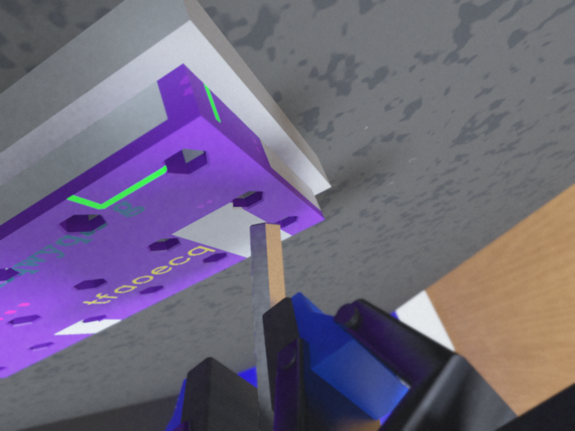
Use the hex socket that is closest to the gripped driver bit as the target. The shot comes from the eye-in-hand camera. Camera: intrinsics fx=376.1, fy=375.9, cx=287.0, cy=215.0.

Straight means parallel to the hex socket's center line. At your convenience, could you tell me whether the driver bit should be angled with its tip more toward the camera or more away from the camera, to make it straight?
Away

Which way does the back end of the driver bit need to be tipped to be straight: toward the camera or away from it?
The back end needs to be tipped toward the camera.

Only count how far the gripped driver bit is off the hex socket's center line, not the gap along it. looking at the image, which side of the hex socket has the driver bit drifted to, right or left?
right

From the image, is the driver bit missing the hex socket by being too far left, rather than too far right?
No

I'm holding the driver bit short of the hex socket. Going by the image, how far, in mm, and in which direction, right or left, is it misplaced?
1.9 mm, right

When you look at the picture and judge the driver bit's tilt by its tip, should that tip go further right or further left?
The tip should go further left.
